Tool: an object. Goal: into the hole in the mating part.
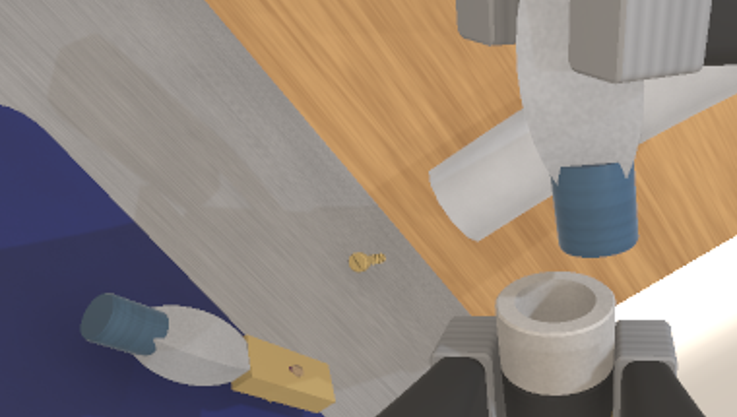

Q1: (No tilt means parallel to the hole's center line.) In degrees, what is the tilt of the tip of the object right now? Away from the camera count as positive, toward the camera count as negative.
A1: -7°

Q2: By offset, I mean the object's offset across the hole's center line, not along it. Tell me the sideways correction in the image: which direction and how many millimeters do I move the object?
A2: Left, 7.1 mm

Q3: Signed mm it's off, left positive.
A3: -7.1 mm

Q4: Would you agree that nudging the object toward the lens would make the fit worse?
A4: No

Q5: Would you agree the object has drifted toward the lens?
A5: No

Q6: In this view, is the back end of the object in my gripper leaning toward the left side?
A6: Yes

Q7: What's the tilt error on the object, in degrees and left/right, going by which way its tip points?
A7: 5° right

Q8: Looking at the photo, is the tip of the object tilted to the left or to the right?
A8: To the right.
